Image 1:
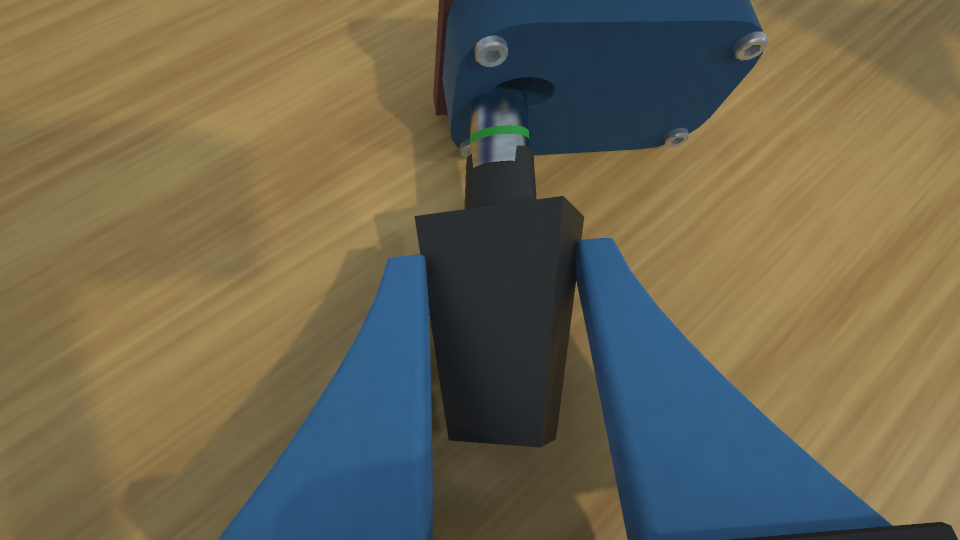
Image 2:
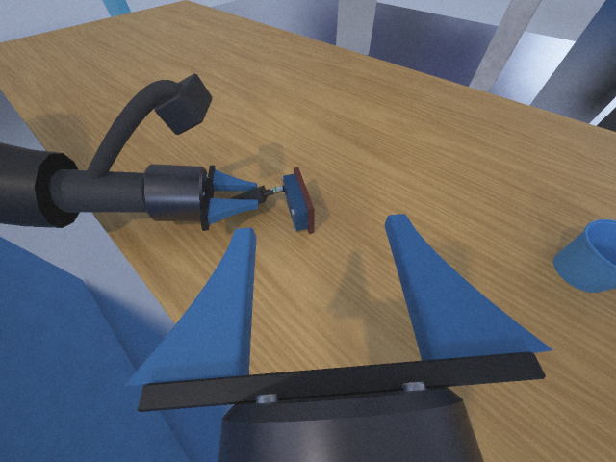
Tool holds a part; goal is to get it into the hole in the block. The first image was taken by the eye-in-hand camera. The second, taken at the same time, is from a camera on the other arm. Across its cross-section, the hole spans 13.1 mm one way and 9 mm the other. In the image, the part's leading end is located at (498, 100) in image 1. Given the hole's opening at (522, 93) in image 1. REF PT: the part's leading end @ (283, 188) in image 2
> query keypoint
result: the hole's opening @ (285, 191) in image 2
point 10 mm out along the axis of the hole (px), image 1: (531, 136)
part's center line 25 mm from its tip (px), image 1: (499, 223)
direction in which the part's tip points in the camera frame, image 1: [-0.01, -0.99, 0.16]
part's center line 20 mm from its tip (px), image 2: (267, 192)
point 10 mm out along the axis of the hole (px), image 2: (277, 193)
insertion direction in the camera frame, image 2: [0.96, -0.23, 0.15]
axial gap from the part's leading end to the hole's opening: 1.4 mm
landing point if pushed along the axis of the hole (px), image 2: (284, 188)
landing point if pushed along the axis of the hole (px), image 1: (497, 94)
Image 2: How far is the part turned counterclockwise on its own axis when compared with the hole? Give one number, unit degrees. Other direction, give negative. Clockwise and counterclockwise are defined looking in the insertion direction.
33.0
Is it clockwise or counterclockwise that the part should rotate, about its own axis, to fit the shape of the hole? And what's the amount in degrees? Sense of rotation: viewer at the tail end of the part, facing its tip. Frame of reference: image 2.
33.0 degrees clockwise
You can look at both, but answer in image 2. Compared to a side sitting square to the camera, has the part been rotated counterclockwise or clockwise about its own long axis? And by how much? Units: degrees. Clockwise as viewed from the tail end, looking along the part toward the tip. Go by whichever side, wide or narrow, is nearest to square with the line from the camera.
Unclear from this view: somewhere between 37.0 degrees clockwise and 7.0 degrees counterclockwise. I'd look again from closer, or from another side.
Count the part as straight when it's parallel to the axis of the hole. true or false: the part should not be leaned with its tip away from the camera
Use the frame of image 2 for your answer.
false
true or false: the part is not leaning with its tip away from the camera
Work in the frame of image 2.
true
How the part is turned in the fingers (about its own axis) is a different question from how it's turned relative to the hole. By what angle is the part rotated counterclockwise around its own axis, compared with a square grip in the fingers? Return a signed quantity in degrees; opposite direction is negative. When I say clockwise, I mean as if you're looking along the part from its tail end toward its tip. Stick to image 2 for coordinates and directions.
23.4
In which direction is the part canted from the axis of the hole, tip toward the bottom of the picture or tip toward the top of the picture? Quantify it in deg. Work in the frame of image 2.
3.5 degrees up
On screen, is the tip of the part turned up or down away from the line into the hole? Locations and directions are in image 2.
up
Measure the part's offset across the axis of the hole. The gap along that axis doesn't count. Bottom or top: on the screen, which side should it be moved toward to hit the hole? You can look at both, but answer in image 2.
bottom
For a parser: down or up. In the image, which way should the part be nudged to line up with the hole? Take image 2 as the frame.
down
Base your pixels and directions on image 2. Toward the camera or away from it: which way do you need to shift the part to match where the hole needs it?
Toward
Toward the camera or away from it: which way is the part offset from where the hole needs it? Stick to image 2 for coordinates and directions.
Away
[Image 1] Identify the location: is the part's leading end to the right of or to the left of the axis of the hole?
left
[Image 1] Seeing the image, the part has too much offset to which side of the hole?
The left
